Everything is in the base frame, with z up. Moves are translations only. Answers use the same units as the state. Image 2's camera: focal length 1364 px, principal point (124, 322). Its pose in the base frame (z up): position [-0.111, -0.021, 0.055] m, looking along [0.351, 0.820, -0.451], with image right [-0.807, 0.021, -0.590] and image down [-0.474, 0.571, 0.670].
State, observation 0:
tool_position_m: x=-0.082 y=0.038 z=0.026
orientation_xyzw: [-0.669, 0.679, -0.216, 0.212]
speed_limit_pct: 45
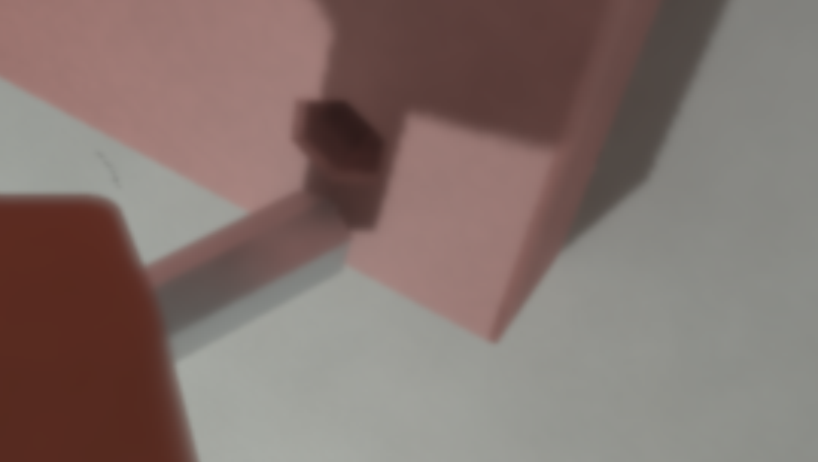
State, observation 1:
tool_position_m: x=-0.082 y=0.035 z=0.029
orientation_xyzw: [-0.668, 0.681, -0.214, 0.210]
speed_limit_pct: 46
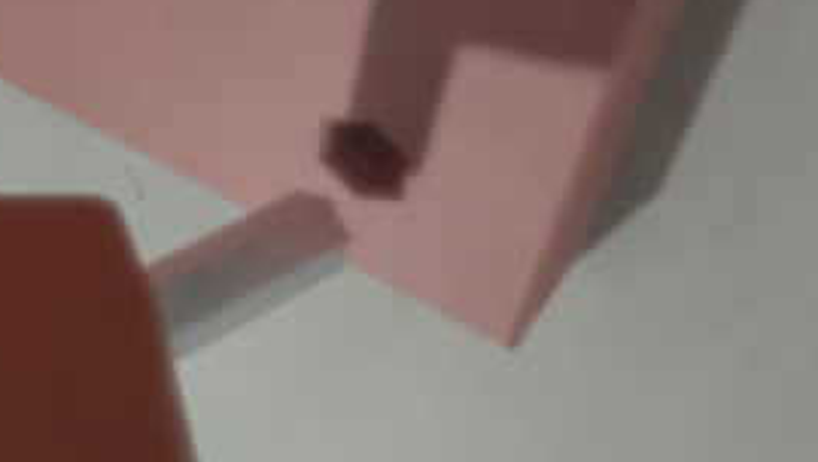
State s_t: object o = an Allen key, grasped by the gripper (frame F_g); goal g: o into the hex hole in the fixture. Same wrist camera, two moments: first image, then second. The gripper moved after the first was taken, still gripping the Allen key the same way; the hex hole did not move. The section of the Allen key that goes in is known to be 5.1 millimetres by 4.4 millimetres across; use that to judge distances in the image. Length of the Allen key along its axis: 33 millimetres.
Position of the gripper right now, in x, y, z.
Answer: x=-0.082 y=0.035 z=0.029
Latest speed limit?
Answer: 46%
